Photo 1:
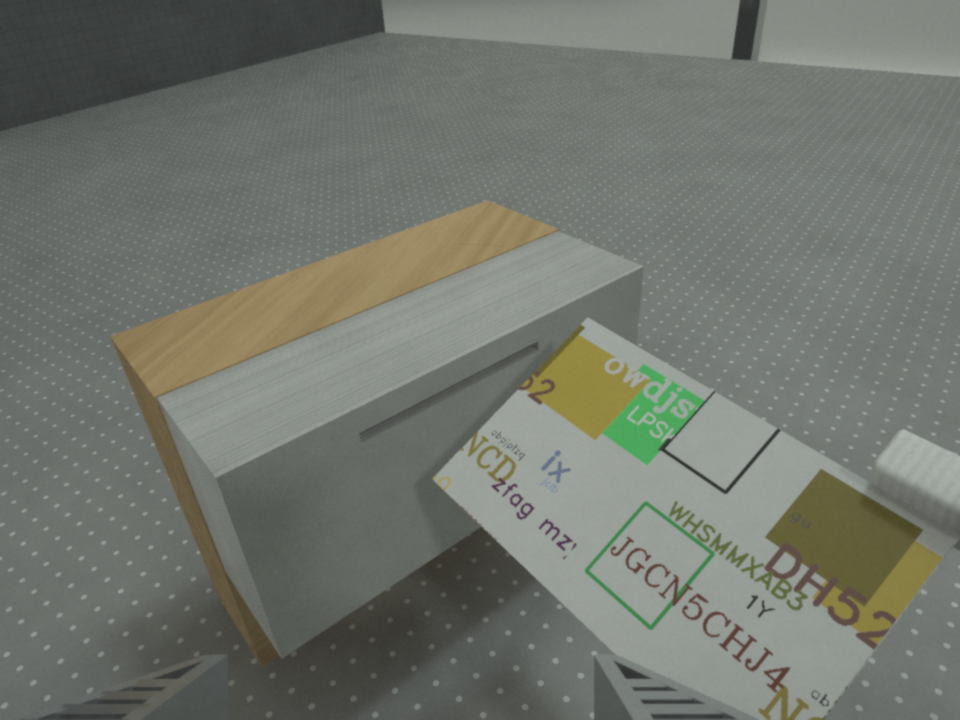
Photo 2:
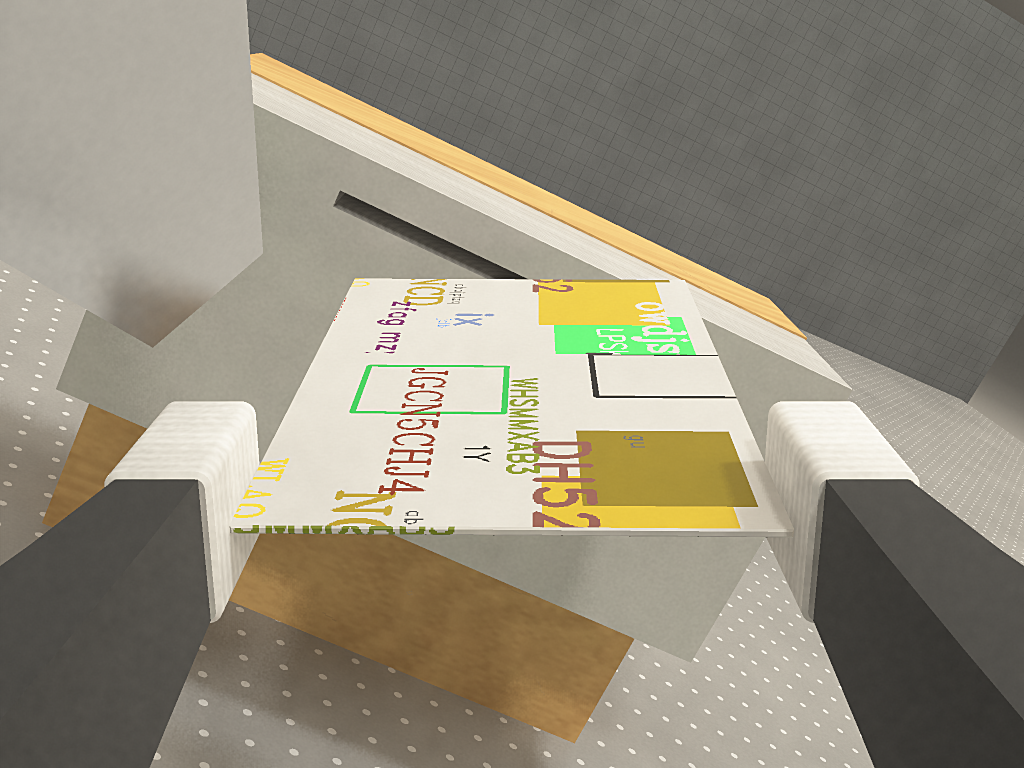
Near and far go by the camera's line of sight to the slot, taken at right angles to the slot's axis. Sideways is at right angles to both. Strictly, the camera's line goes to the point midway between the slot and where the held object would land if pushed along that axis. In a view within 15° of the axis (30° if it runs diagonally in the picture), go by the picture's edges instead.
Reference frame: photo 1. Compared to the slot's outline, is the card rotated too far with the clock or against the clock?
against
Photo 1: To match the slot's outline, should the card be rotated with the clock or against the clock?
with
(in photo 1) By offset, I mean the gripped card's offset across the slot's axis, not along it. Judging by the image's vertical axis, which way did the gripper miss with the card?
Up
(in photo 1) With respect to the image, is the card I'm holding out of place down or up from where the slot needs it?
up
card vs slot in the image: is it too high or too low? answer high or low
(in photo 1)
high
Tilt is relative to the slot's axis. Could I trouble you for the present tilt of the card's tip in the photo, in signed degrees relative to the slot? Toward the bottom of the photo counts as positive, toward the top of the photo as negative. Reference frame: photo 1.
-2.3°
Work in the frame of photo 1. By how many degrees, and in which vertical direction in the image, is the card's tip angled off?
2.3° up
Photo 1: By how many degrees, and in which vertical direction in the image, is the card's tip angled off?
2.3° up
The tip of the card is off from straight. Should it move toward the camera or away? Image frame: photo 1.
away
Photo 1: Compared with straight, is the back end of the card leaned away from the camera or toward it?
Away from the camera
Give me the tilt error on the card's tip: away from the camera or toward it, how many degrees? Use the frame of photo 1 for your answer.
Toward the camera, 3.5°
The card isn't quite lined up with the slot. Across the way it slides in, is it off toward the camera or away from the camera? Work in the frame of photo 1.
away
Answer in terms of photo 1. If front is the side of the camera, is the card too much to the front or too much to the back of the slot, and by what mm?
Too much to the back, 0.7 mm.
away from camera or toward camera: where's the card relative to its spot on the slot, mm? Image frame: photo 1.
away from camera, 0.7 mm
